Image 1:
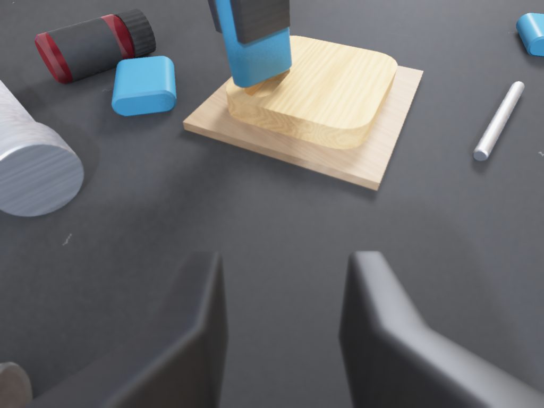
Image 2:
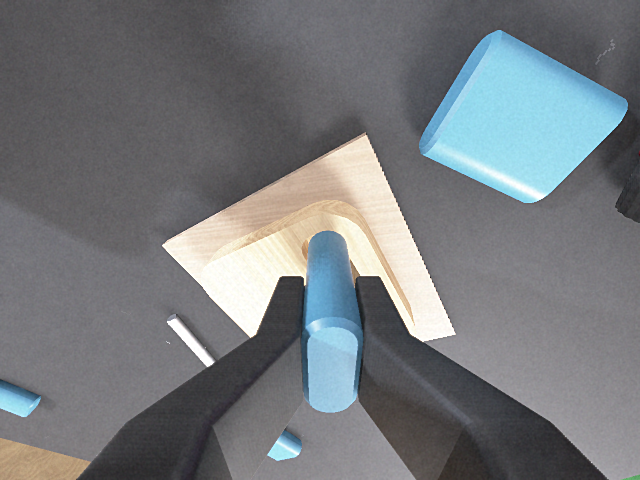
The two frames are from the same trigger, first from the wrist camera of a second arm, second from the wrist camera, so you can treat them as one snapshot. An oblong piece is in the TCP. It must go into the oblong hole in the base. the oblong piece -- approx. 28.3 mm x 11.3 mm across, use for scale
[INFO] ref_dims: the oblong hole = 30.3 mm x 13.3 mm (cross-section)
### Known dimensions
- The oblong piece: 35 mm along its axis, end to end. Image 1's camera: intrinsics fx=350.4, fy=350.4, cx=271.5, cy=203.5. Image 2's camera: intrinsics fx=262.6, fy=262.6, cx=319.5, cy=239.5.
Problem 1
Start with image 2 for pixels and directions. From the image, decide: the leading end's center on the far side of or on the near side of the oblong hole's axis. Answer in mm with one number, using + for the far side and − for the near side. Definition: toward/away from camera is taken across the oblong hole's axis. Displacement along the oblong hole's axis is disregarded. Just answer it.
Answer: -3.3

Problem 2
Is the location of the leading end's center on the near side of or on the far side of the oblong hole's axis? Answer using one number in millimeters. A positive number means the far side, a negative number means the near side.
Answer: -3.3

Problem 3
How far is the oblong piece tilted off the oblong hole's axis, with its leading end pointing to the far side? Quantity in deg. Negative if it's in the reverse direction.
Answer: 5

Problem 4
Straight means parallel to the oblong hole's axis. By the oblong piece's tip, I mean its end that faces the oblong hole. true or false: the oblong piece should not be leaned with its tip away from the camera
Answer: true

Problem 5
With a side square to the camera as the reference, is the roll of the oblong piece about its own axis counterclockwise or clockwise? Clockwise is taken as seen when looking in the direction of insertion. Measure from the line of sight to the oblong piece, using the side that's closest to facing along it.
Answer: clockwise

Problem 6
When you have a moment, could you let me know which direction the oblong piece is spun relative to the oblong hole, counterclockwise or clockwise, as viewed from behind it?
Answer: Clockwise

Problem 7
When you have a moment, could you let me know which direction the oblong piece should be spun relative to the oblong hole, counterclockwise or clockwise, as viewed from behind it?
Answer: Counterclockwise

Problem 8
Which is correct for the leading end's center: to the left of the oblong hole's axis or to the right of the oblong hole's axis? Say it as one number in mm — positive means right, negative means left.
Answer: -2.6

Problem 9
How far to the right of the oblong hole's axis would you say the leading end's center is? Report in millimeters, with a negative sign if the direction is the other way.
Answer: -2.6

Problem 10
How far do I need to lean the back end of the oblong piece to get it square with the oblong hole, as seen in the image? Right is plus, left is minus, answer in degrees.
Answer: -7°

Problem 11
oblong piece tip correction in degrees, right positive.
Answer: 7

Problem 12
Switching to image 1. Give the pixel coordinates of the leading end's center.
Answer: [263, 75]

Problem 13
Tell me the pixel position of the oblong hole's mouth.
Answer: [267, 79]

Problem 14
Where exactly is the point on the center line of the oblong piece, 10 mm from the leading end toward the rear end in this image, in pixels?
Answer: [260, 52]

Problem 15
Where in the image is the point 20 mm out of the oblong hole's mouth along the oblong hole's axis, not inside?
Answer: [266, 33]

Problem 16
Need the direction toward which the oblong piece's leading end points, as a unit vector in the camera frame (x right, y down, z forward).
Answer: [0.13, 0.69, 0.71]

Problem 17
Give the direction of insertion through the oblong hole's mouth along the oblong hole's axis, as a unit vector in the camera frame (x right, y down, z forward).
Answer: [0.00, 0.66, 0.75]

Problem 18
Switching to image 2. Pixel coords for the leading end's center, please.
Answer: [327, 269]

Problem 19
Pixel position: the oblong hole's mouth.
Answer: [335, 270]

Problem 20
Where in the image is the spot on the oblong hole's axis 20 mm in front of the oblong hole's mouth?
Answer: [329, 319]

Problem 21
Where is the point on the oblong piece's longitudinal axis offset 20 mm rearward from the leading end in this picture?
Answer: [329, 317]

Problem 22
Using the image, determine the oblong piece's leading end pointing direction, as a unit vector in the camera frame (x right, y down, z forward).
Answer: [0.00, -0.48, 0.87]

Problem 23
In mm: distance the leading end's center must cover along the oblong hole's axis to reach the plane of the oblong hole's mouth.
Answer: 3.9 mm

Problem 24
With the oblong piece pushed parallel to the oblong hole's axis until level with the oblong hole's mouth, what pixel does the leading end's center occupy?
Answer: [328, 261]

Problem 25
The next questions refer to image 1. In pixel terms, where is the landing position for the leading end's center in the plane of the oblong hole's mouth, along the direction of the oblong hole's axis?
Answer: [263, 83]

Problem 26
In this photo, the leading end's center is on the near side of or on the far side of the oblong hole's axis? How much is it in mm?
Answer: 3.9 mm to the near side

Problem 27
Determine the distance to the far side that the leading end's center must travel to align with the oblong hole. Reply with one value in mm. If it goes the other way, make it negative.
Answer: 3.9
